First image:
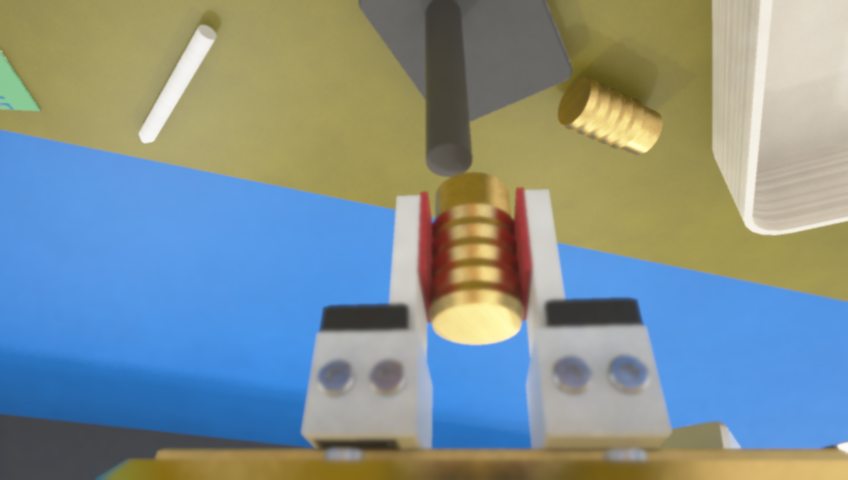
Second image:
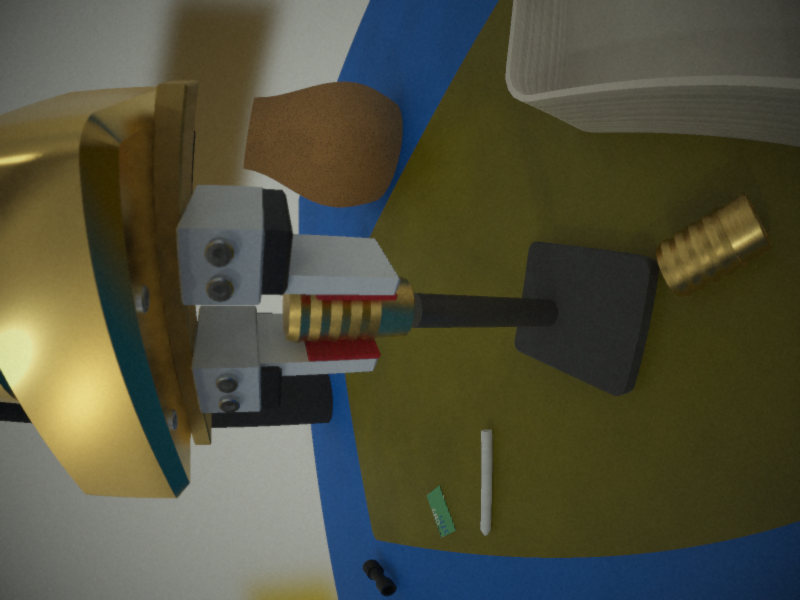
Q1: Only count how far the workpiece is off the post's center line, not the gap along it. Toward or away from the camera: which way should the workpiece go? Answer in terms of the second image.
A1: Away from the camera

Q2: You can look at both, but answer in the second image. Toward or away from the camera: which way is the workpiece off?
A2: Toward the camera

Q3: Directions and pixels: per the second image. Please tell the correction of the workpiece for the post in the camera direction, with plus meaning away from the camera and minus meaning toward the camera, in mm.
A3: +6.5 mm

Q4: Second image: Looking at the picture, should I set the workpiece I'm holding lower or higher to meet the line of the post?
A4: lower
